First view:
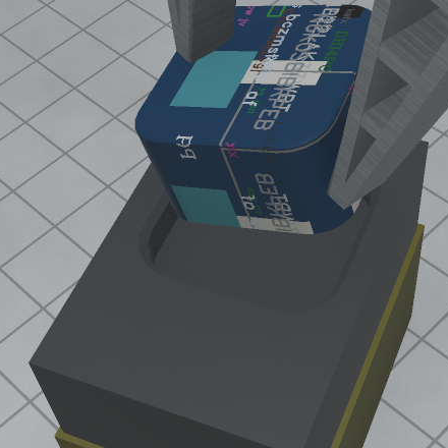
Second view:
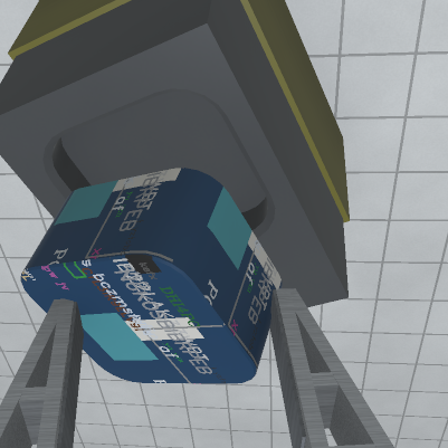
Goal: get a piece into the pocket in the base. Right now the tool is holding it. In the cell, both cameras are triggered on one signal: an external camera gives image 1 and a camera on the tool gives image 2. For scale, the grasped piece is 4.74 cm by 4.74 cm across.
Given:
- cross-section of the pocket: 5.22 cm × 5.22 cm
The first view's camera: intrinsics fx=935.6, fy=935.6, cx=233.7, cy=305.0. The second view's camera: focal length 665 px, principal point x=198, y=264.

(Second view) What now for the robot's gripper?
Tilt the piece's rear end 11 degrees to the right and 8 degrees toward the viewer, pivoting on its leading end. Move the piece 0.0066 m to the left and 0.0042 m away from the viewer. Then push it straight in.
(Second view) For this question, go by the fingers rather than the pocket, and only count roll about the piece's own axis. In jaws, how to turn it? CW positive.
+30°
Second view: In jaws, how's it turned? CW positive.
-30°
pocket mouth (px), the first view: x=260, y=212
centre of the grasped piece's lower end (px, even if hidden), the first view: x=284, y=157
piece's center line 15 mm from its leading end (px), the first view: x=268, y=110
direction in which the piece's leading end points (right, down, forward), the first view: [0.29, 0.61, 0.74]
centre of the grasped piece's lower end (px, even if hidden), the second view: x=174, y=244
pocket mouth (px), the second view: x=160, y=189
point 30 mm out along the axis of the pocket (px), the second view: x=144, y=265
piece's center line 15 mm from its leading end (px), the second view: x=154, y=290
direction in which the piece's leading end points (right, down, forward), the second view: [0.31, -0.75, 0.58]
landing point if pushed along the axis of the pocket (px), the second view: x=185, y=183
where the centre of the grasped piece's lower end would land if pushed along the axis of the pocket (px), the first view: x=287, y=222
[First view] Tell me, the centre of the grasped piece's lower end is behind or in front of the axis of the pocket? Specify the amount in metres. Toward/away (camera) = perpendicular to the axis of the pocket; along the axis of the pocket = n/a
0.0039 m in front
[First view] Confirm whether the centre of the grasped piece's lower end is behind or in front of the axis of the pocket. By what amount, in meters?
0.0039 m in front
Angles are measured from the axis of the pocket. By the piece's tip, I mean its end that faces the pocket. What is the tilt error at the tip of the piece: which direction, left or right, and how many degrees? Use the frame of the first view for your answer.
Right, 12°
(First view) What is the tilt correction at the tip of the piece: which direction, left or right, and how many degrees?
Left, 12°
